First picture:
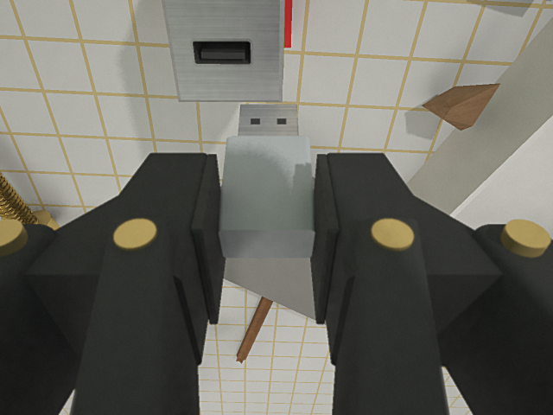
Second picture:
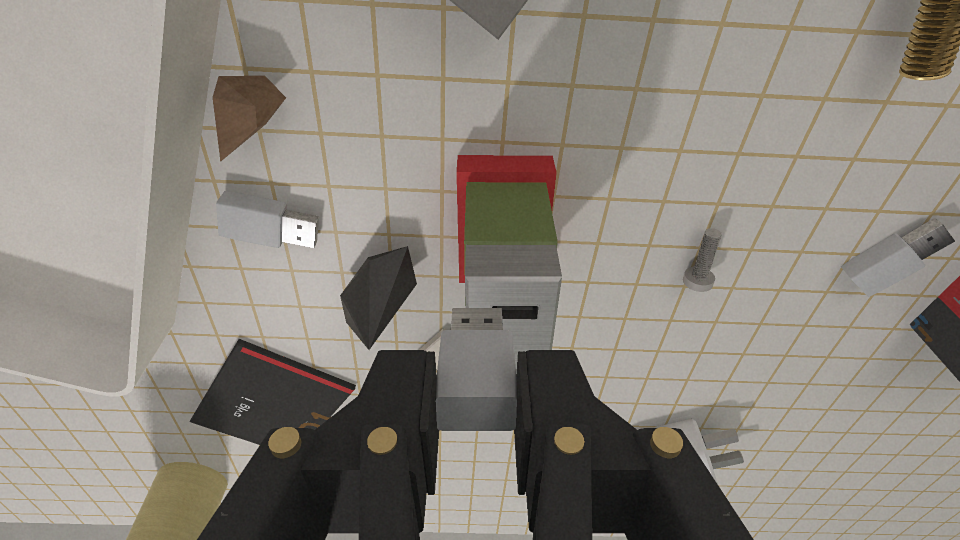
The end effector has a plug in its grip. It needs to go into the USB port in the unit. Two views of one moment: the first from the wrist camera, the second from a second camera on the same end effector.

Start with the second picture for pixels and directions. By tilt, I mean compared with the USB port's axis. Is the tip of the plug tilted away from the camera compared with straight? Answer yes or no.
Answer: yes
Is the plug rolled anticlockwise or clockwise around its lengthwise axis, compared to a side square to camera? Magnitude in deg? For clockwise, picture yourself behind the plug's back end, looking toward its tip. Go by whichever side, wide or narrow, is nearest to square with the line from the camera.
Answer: 0°
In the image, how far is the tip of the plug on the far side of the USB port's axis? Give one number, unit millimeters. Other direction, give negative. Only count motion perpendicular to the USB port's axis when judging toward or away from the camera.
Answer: -9
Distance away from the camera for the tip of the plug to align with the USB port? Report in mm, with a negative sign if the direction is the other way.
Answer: 9
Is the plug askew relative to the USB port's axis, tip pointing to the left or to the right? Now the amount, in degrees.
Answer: 1° left
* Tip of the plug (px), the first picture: (268, 112)
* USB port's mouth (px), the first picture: (222, 52)
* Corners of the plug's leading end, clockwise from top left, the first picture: (240, 103), (297, 103), (296, 120), (241, 120)
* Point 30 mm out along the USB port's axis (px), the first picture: (204, 120)
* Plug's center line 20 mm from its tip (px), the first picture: (267, 182)
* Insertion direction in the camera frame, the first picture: [0.00, -0.66, 0.75]
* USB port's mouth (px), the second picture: (514, 312)
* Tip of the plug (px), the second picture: (477, 315)
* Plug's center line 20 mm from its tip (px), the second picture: (476, 367)
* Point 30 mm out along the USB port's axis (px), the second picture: (521, 406)
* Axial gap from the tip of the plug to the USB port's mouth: 10 mm
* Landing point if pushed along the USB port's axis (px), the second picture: (477, 287)
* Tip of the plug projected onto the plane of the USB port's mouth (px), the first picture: (269, 91)
